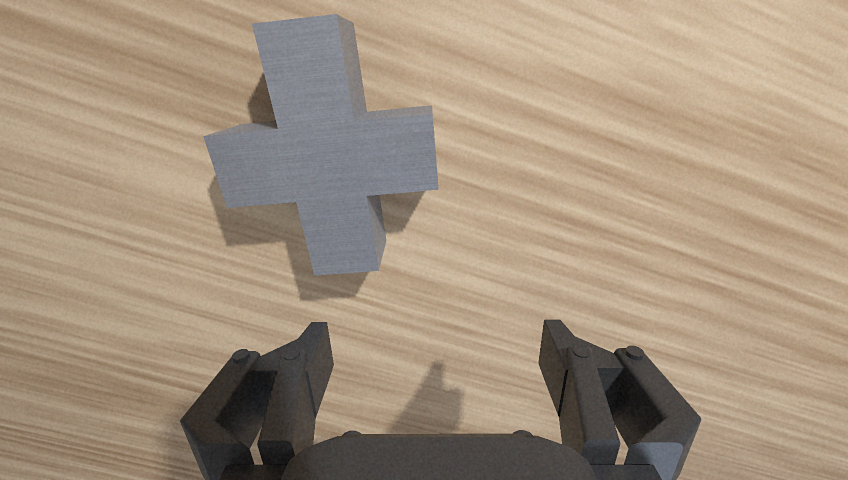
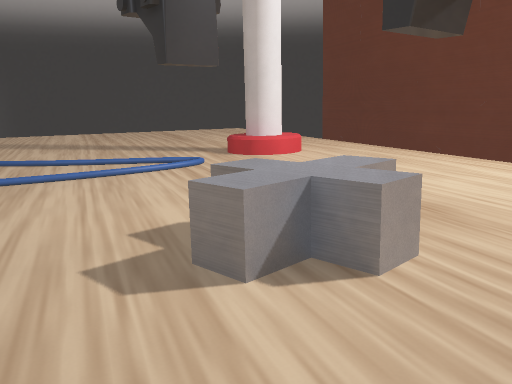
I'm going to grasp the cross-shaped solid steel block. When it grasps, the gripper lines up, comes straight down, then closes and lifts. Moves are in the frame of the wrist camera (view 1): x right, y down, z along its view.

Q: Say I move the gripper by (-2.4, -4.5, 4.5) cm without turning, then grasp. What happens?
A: It swings in the fingers, since they grip too far from its center of mass.

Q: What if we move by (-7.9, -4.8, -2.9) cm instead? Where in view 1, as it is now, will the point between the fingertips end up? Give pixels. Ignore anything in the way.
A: (146, 195)

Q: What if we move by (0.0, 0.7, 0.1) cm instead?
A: (434, 363)

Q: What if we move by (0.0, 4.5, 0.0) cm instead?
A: (435, 473)

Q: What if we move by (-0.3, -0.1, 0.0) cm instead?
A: (425, 341)
